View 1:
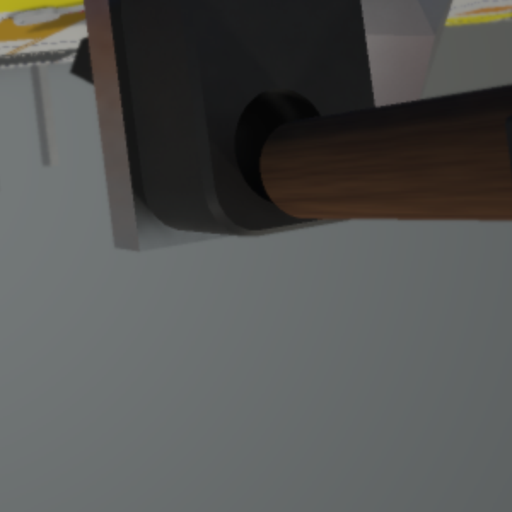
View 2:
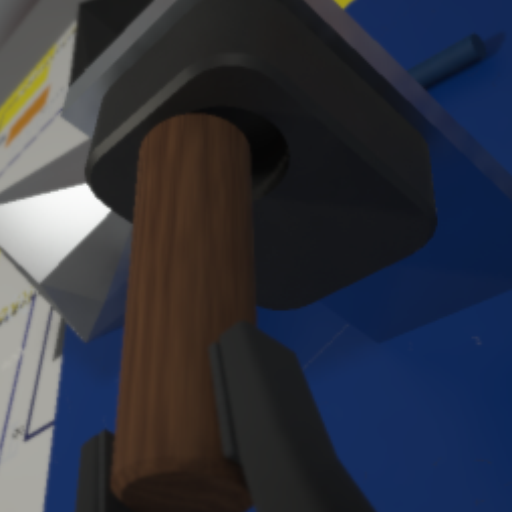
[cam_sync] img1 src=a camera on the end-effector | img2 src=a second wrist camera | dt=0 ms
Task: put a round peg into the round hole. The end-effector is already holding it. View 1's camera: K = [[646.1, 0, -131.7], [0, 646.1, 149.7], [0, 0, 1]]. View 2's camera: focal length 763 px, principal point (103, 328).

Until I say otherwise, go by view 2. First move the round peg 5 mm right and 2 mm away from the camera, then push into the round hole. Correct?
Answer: Not yet. Tilt the round peg's rear end 4° left, pivoting on its tip. Then make that move, and guide it straight in.
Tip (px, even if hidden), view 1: (297, 169)
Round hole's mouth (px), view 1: (283, 146)
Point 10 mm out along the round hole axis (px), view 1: (333, 143)
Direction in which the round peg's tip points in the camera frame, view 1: [-0.18, 0.09, 0.98]
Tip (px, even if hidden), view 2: (194, 153)
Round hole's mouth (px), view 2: (222, 159)
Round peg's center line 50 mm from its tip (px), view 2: (187, 420)
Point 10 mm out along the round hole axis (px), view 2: (217, 202)
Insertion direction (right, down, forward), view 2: [0.16, -0.81, 0.56]
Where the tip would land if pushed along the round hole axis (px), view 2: (194, 149)
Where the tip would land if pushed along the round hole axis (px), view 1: (293, 169)
